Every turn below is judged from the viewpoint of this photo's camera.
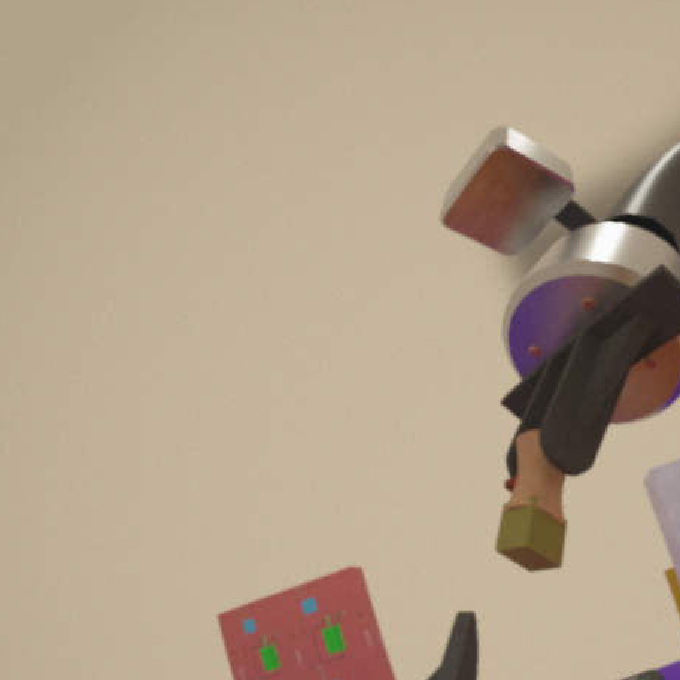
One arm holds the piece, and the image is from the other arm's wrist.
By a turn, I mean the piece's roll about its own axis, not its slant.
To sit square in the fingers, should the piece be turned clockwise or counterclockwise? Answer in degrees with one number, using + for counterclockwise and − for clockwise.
17
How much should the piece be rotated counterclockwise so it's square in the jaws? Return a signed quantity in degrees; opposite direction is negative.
17
